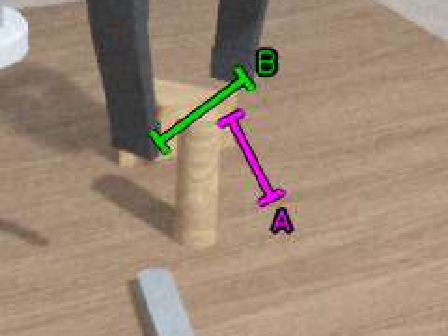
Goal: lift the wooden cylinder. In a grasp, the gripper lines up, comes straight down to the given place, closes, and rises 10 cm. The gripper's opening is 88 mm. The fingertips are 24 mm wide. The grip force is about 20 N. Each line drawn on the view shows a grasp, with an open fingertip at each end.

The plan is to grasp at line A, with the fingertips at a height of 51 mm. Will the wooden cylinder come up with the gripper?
No
